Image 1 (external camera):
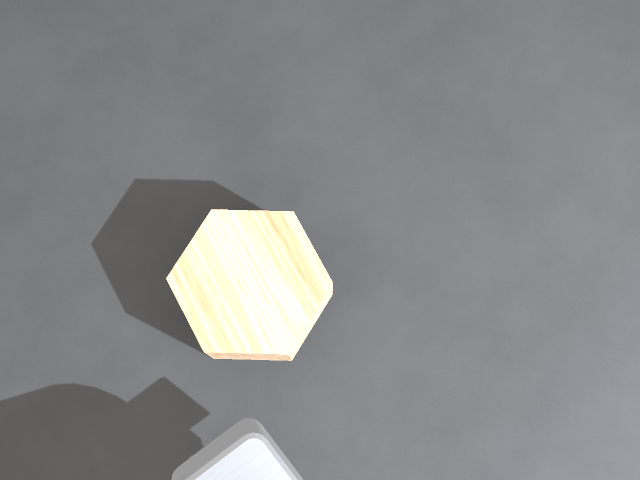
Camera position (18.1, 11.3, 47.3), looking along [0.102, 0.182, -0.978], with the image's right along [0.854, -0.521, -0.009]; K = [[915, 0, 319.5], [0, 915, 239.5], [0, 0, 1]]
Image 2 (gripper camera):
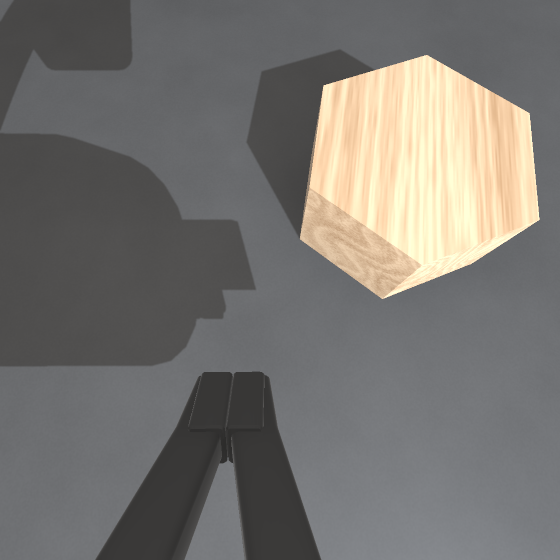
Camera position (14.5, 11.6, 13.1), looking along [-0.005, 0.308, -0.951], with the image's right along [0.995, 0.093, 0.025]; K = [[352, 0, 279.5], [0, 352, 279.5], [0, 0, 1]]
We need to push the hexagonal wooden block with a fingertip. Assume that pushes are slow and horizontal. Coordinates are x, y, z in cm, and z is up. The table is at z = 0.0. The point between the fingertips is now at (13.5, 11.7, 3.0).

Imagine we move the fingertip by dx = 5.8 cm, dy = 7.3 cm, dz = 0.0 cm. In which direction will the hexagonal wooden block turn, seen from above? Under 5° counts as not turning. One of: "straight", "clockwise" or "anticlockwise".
anticlockwise

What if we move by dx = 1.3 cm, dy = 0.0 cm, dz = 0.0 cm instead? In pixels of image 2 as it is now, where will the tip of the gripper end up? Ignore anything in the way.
(281, 393)

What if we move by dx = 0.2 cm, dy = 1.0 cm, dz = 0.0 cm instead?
(247, 353)

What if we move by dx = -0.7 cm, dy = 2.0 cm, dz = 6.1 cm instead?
(151, 216)

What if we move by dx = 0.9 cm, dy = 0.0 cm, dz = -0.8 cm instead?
(266, 391)

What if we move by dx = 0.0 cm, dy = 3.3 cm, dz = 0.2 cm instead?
(248, 271)

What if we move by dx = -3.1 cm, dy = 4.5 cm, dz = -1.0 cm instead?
(162, 242)
